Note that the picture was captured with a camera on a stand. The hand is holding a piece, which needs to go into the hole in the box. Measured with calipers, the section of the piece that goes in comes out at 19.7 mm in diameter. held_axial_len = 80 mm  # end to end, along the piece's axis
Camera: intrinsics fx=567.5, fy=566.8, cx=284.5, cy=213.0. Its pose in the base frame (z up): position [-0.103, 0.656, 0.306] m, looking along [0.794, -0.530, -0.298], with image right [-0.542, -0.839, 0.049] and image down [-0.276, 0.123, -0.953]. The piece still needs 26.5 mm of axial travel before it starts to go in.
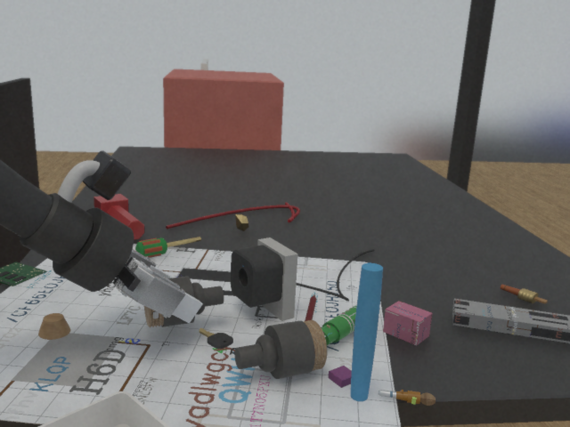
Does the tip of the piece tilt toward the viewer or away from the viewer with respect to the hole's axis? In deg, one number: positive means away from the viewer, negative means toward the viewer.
-11

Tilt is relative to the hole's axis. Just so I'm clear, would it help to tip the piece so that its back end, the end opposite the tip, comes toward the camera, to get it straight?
Yes

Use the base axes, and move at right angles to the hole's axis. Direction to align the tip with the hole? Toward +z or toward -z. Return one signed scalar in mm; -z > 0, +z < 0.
-14.7

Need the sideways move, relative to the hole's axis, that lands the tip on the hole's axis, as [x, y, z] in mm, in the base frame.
[1.5, 0.0, 14.7]

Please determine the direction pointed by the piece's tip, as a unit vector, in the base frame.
[-0.20, -0.98, 0.02]

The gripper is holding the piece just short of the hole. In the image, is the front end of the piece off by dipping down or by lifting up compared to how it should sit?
down

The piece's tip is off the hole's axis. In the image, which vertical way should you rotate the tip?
Up

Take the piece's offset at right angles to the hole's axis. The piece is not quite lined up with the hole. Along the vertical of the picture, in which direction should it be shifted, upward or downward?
Upward

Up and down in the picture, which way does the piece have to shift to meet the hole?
Up

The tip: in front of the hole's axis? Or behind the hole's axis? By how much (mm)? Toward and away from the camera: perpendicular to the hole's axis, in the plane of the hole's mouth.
Unclear from this view: probably between 1.0 mm in front and 10.0 mm behind. I'd look again from closer, or from another side.

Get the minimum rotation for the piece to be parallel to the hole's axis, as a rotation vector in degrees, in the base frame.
[1, 0, 12]

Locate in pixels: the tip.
[221, 294]

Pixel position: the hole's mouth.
[242, 277]

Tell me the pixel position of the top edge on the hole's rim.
[241, 268]

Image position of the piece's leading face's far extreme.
[219, 295]

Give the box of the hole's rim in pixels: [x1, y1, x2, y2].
[238, 268, 247, 286]

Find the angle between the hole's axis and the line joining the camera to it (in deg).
63

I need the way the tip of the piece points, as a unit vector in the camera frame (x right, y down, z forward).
[0.93, -0.08, 0.35]

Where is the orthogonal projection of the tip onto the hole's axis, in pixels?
[221, 281]

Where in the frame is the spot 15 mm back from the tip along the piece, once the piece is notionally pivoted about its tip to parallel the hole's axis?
[209, 297]

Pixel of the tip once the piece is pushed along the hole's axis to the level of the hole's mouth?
[243, 290]
